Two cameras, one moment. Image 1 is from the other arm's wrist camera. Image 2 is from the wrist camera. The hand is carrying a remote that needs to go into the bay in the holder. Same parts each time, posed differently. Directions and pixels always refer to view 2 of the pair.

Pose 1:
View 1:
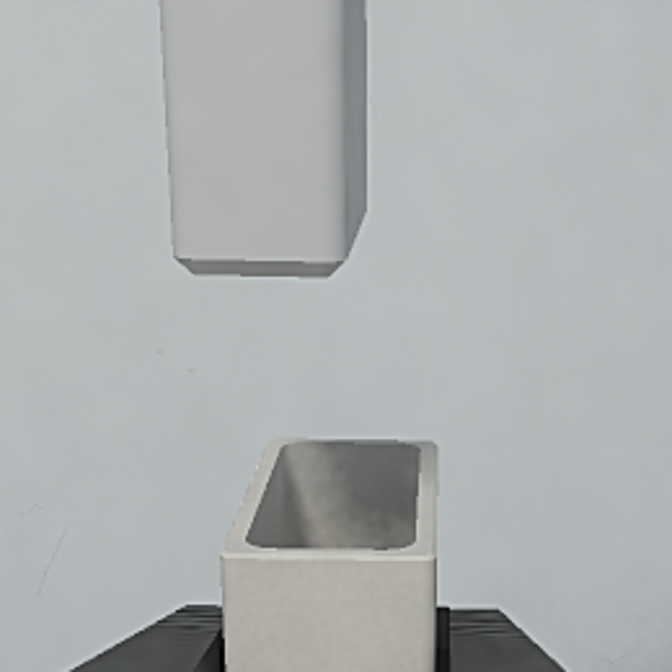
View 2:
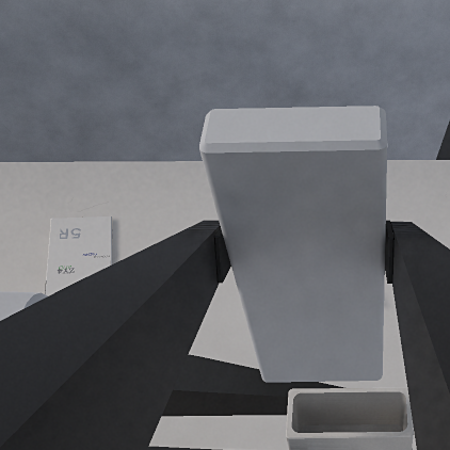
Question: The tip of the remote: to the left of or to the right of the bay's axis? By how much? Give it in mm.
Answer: Left, 8.2 mm
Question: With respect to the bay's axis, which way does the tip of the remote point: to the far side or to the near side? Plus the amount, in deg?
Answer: 0°
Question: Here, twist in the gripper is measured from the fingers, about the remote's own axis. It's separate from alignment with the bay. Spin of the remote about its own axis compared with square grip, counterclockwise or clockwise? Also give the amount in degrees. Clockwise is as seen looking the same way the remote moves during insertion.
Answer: 0°
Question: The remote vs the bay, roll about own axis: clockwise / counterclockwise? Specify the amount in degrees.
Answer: 0°
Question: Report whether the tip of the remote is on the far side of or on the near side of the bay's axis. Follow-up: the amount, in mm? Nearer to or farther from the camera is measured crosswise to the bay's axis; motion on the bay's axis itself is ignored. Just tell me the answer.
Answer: Far side, 5.5 mm
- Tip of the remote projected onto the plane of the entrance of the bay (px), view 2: (326, 400)
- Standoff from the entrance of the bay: 25.7 mm

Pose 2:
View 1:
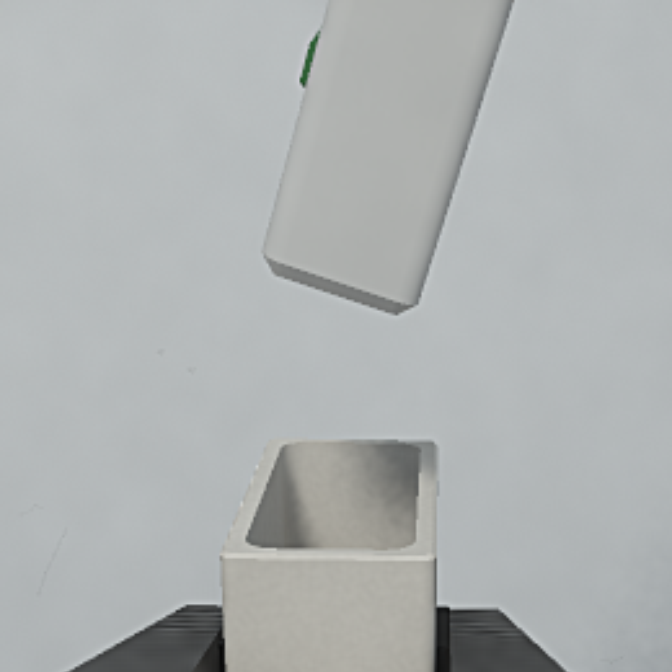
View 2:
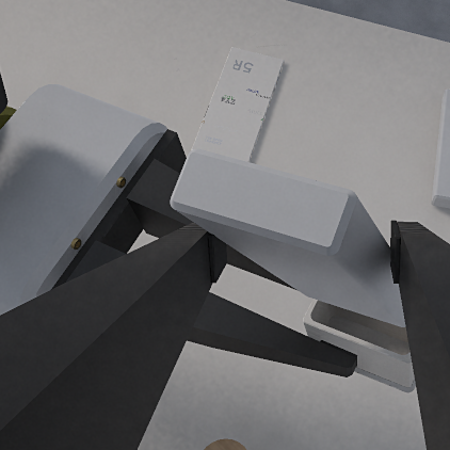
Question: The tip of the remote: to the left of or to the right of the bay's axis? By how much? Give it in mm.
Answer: Left, 0.2 mm
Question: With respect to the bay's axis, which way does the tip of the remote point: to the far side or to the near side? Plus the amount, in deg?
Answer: Far side, 14°
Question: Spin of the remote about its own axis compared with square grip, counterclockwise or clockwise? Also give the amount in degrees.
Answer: Clockwise, 20°
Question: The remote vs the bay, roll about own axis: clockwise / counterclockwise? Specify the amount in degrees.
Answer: Counterclockwise, 2°
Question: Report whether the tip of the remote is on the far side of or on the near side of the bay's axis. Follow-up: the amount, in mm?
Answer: Near side, 0.3 mm
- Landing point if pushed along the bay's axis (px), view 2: (364, 320)
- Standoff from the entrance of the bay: 23.7 mm
